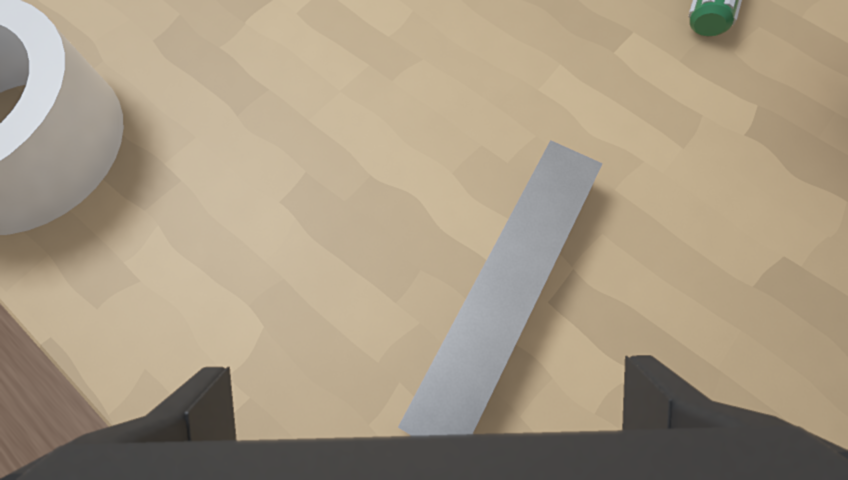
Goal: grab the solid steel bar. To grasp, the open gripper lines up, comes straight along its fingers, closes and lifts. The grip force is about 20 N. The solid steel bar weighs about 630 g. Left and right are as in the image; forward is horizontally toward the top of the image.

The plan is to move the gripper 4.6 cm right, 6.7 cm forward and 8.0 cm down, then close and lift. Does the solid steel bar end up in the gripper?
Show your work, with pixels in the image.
Open fingertips: (421, 253) and (644, 247)
Their height above the table: 2.2 cm
Way in: clear.
The fingers overlap it by 0.3 cm from their tips.
They meet a corner or a slope.
That's too steep for friction to hold.
Answer: No.

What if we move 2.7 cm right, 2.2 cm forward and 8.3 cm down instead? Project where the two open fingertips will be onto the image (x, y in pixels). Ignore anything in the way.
(376, 360) and (612, 354)

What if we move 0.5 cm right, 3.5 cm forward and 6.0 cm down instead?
(313, 317) and (568, 310)

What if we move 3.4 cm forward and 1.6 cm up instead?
(228, 254) and (627, 243)

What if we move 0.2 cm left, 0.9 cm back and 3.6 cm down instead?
(266, 439) and (581, 431)
